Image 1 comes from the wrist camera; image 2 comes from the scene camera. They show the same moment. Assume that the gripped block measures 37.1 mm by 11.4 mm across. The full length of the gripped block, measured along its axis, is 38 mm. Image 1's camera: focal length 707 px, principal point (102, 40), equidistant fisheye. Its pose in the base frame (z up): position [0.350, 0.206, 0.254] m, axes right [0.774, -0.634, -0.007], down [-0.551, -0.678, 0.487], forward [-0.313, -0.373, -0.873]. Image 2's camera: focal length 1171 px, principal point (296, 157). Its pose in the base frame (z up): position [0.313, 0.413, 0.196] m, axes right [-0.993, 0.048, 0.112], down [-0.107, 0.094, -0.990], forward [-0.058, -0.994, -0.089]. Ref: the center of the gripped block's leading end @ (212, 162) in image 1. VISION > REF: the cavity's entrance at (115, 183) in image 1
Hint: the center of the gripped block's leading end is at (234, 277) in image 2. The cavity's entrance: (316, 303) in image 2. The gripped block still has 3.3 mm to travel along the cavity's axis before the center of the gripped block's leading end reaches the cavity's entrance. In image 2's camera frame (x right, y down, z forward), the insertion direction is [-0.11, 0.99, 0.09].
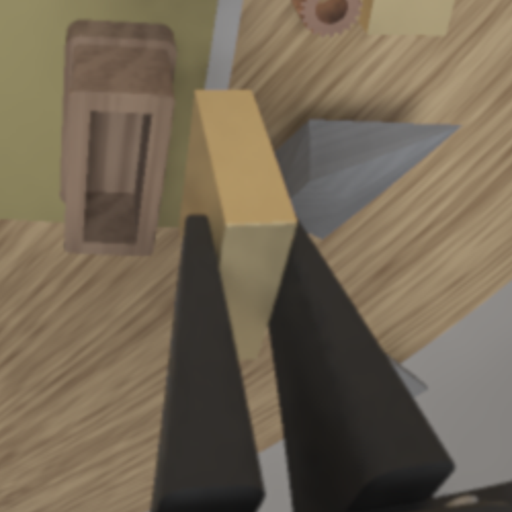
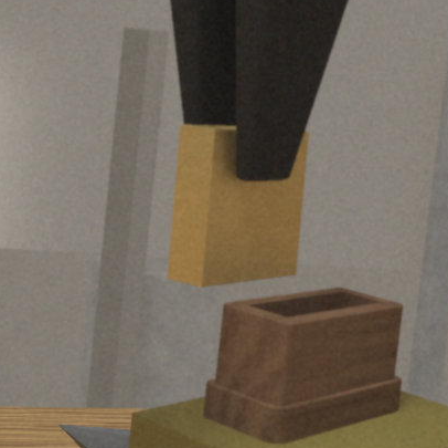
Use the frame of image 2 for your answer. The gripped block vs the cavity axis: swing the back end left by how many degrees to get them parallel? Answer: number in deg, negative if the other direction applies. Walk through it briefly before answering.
Leading end at (234, 277)
20 mm back along its center line: (240, 199)
If it were straight, that would be at (242, 199)
The difference has a component of 1.7 px left
At about 3.94 px/mm, that's 1.7 / 3.94 = 0.4 mm
Its back end leans asin(0.4 / 20) = 1° that way, so its leading end points right
So: -1
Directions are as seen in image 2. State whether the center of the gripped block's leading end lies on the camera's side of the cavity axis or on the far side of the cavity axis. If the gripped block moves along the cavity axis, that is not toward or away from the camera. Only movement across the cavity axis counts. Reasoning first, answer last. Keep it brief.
Image 2: leading end at (234, 277), cavity at (316, 303)
Image 1: leading end at (212, 162), cavity at (115, 183)
Let g be the gap along the axis, d the offset away from image 2's camera, and s the offset to the right in image 2
s ≈ -21.6 mm
In image 2 it looks 4.2 mm out along the axis: 0.98 g + 0.21 d + 0.01 s = 4.2
In image 1 it looks 20.9 mm across the axis (right is positive): 0.58 d - 0.82 s = 20.9
Solving: g = 3.3 mm, d = 5.5 mm
So: Far side
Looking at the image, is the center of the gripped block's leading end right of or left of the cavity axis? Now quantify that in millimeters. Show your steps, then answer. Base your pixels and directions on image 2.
Leading end at (234, 277), cavity at (316, 303)
Gap along the axis ≈ 3.3 mm
Pushed straight in, it lands at (232, 289)
Its miss has a component of 85.3 px left
Scale that way ≈ 3.95 px/mm
Offset = 85.3 / 3.95 = 21.6 mm
So: Left, 21.6 mm
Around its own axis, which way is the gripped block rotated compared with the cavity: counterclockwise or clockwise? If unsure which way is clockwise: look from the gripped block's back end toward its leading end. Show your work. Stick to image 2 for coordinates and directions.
Across its leading end, its midline runs from (217, 273) to (251, 281)
Matched to the cavity, that would run from (217, 273) to (250, 281)
So it's rolled about 2° counterclockwise
So: Counterclockwise
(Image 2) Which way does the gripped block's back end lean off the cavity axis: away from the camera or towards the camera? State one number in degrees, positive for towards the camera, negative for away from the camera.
-1
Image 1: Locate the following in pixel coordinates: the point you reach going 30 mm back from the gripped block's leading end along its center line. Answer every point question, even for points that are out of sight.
(236, 266)
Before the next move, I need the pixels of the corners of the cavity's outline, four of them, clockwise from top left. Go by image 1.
(90, 110), (152, 113), (136, 244), (82, 242)
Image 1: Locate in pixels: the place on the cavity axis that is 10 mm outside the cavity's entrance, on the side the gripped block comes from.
(115, 213)
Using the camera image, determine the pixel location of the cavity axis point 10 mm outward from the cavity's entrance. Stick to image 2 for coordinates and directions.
(321, 264)
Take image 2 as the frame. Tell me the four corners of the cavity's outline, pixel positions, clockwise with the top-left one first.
(246, 305), (343, 291), (382, 302), (286, 317)
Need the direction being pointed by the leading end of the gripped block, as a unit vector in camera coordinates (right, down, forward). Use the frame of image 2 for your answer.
[-0.09, 0.99, 0.07]
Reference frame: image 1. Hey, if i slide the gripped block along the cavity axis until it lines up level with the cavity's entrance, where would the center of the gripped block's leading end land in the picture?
(211, 153)
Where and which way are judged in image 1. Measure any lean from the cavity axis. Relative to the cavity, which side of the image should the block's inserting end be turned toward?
Right
